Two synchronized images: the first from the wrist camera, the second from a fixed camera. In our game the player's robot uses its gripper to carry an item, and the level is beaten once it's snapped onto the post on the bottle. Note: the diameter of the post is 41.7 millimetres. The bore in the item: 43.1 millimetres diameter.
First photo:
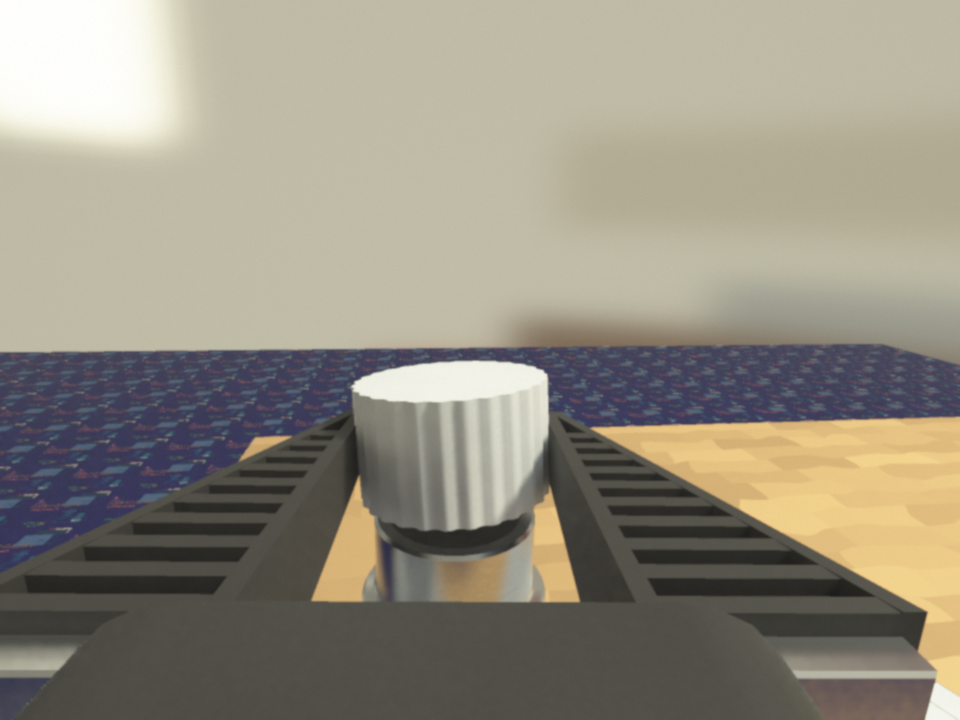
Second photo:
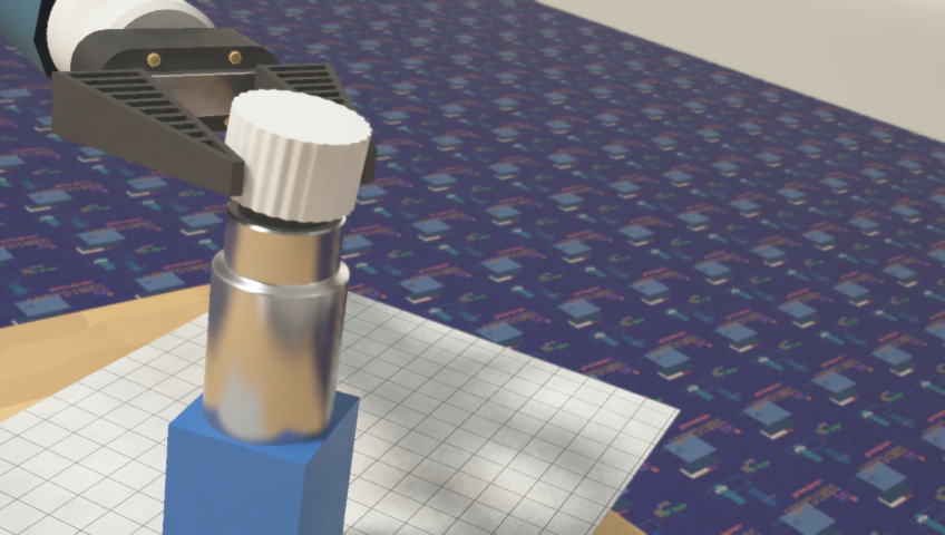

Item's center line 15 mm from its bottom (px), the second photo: (295, 152)
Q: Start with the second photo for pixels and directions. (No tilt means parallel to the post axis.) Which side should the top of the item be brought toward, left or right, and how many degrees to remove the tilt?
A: Left, 6°
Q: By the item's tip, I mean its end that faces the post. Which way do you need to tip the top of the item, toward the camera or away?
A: away
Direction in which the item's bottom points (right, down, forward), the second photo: [-0.25, 0.87, 0.42]
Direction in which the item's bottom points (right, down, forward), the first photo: [0.05, 0.98, 0.17]
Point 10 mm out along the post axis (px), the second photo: (289, 183)
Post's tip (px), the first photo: (455, 510)
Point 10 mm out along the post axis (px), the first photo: (455, 475)
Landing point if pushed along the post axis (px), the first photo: (456, 510)
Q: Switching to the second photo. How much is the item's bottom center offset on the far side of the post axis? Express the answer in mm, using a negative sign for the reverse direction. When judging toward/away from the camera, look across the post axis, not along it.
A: +0.1
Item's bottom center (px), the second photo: (287, 191)
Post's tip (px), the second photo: (286, 210)
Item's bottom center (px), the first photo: (456, 486)
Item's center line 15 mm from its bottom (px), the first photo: (453, 430)
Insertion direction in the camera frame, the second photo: [-0.15, 0.91, 0.40]
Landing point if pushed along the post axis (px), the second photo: (285, 209)
